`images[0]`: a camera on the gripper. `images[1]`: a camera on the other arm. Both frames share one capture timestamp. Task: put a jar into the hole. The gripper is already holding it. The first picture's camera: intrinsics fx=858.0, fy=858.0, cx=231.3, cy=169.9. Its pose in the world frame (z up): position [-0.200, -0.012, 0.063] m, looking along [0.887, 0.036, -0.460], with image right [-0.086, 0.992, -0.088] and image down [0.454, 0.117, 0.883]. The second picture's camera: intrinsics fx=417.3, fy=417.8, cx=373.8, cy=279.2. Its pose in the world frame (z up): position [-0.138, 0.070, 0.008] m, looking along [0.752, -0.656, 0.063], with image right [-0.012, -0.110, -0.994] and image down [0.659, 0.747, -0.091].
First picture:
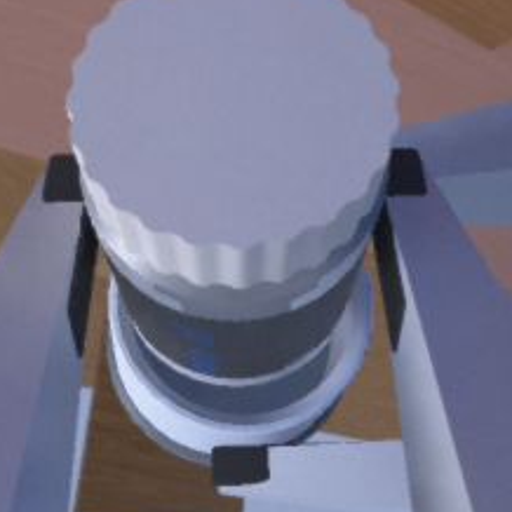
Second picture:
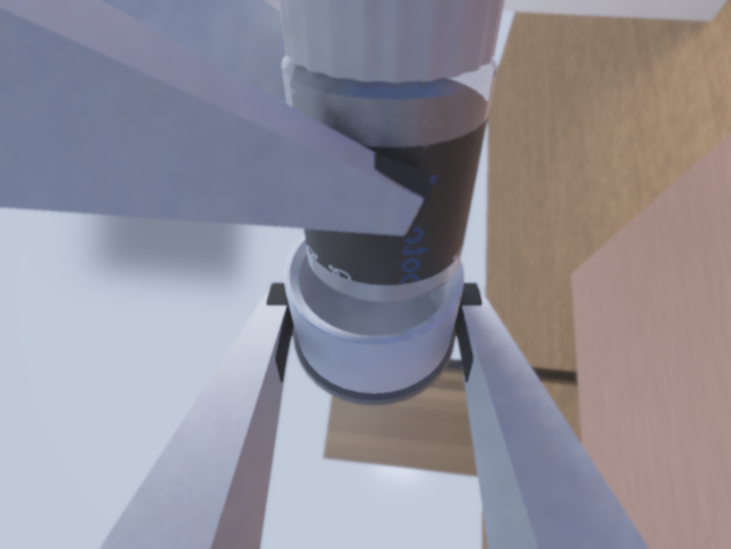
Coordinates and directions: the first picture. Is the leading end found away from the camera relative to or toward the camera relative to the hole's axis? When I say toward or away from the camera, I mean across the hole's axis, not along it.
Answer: away

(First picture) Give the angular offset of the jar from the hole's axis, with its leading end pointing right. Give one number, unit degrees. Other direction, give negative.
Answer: 5.3

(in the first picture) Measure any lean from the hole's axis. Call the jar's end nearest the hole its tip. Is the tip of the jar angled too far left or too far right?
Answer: Too far right

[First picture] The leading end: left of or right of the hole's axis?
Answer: left

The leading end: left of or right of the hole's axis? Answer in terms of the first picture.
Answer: left
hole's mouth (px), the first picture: (243, 296)
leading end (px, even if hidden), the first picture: (235, 276)
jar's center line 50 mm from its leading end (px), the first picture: (233, 129)
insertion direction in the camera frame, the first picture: [-0.09, 0.44, 0.89]
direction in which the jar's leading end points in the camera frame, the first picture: [0.01, 0.45, 0.89]
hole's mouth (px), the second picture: (374, 267)
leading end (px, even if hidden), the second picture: (383, 252)
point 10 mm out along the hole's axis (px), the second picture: (374, 238)
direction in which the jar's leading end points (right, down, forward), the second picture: [-0.01, 0.73, 0.69]
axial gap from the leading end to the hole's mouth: 0.0036 m
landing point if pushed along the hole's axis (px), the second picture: (383, 262)
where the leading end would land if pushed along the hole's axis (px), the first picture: (234, 283)
